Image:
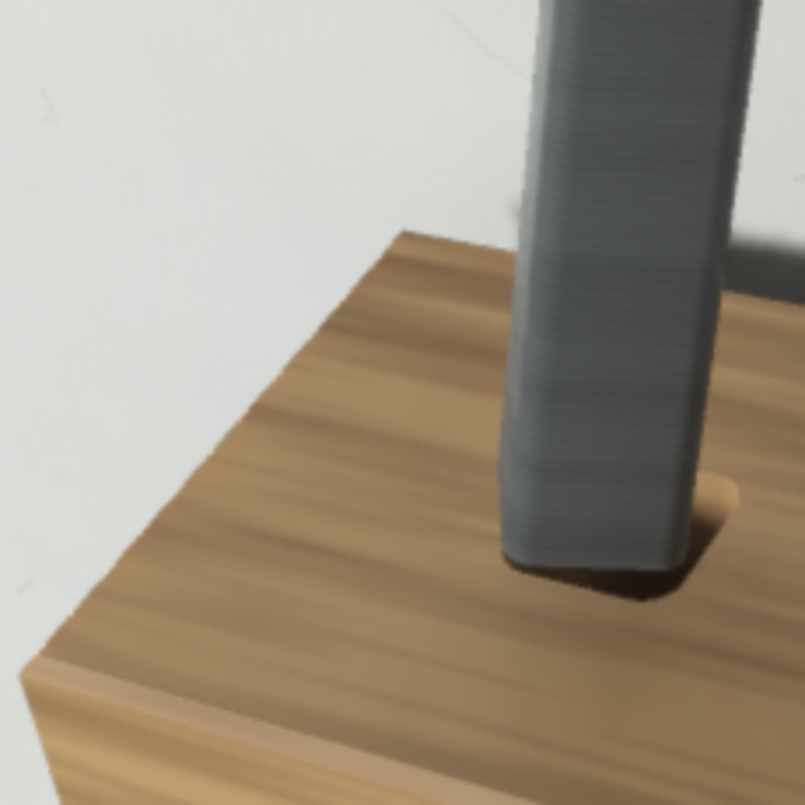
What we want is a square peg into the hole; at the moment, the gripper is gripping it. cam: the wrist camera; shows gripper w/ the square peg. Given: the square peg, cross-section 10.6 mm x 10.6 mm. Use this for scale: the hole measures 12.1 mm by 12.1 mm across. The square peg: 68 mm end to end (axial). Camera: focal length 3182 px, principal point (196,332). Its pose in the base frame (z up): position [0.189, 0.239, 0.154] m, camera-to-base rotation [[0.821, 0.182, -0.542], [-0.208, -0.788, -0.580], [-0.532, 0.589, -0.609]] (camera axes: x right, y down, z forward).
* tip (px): (590,508)
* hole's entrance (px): (620,523)
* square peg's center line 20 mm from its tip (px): (622,226)
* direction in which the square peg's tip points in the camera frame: [-0.02, 0.81, 0.59]
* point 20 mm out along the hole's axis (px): (574,260)
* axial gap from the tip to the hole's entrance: 6 mm
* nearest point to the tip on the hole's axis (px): (606,443)
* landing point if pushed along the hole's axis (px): (604,589)
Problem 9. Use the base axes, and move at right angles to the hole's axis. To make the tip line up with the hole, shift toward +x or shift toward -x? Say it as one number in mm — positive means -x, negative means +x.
+2
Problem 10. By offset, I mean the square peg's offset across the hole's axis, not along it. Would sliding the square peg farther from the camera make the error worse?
No
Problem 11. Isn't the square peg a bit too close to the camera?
Yes
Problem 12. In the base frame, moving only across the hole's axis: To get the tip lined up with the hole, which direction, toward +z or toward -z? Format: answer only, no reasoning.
-z
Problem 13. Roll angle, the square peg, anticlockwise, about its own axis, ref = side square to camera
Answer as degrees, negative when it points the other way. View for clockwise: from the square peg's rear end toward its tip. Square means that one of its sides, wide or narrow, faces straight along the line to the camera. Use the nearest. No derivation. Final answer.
+7.6
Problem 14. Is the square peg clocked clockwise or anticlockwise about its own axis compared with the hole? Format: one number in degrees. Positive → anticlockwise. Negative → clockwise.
+30.7
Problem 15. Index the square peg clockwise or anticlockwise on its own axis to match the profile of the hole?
clockwise
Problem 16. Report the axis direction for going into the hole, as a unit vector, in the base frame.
[0.00, -1.00, 0.00]
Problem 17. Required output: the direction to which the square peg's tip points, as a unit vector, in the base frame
[-0.19, -0.97, 0.12]
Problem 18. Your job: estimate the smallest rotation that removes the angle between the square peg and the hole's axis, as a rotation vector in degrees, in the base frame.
[7, 0, 11]
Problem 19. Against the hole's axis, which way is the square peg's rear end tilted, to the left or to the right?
right
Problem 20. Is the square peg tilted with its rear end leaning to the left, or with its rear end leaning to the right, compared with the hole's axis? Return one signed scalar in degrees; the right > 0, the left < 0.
+12.9
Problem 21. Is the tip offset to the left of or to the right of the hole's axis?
left
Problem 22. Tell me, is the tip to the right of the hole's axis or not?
no
